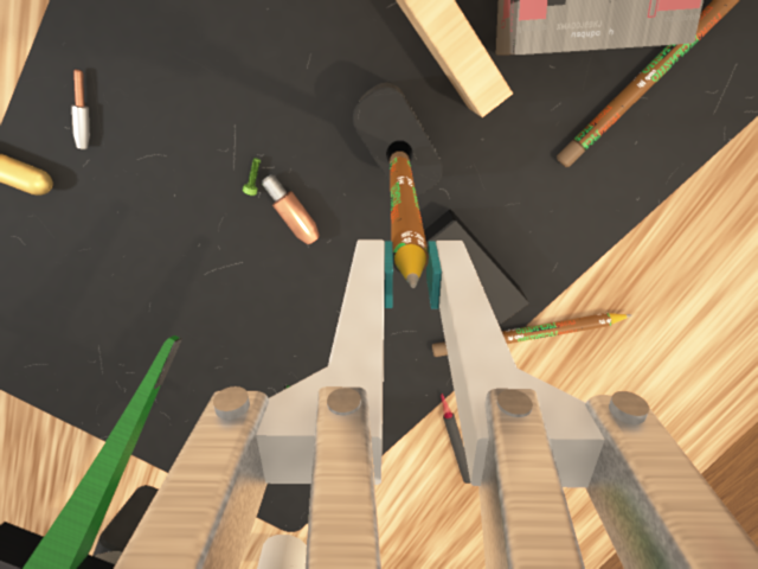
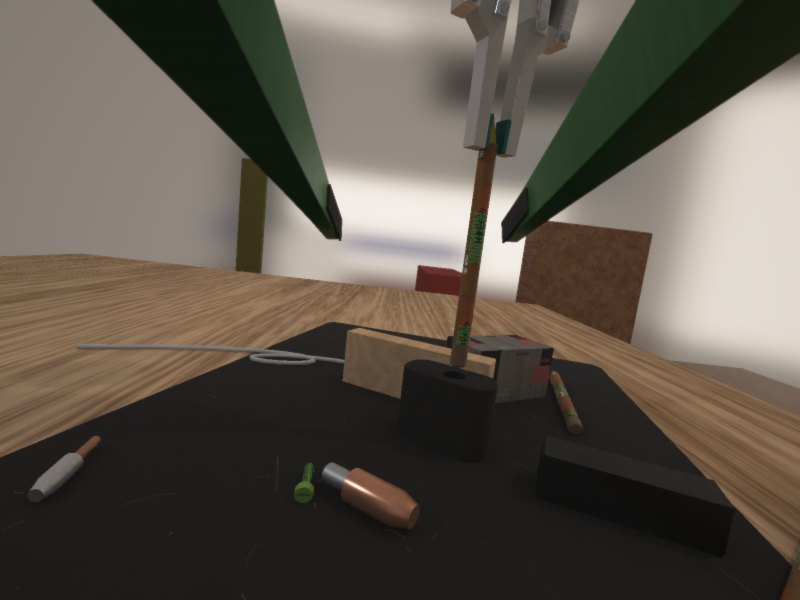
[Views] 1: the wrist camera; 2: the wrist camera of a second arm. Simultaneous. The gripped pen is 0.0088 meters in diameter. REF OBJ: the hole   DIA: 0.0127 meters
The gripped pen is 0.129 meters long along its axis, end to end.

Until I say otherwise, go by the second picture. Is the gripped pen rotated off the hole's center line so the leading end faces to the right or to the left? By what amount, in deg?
0°
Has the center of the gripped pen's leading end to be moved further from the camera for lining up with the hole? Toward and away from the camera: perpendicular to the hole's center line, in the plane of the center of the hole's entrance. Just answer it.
yes
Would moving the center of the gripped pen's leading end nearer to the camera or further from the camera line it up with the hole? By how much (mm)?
1.7 mm further
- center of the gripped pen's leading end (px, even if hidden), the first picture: [399, 160]
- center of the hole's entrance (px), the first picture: [399, 154]
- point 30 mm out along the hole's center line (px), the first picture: [401, 167]
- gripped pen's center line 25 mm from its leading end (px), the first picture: [400, 173]
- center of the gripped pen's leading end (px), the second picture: [457, 365]
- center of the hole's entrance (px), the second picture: [454, 375]
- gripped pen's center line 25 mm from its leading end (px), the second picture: [464, 320]
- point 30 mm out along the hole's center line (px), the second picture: [461, 321]
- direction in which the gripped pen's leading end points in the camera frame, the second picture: [-0.11, 0.98, 0.14]
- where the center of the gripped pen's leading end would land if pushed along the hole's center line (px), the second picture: [456, 376]
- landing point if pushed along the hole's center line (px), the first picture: [399, 158]
